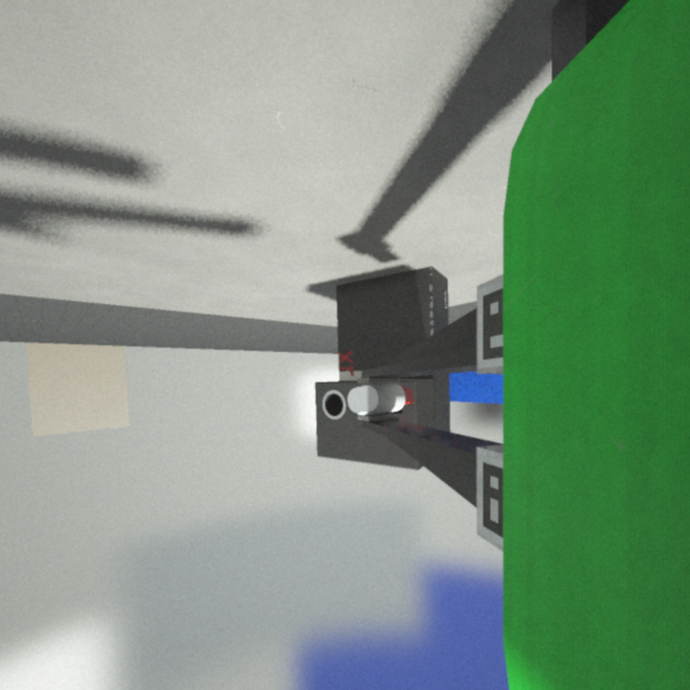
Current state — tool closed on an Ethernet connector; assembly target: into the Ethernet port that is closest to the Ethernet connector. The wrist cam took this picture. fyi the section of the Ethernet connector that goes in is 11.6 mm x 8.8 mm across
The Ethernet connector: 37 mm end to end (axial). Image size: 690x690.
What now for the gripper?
Tilt the Ethernet connector's rear end 3 degrees toward the bottom of the picture, pivoting on its tip. Roll it 9 degrees clockwise, as seen from its rear end. Shift the Ethernet connector 4 mm toward the bottom of the picture and 12 mm to the far side. Then slide it straight in.
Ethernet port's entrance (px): (391, 406)
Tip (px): (402, 397)
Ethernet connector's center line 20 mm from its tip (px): (383, 398)
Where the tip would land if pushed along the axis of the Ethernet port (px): (410, 396)
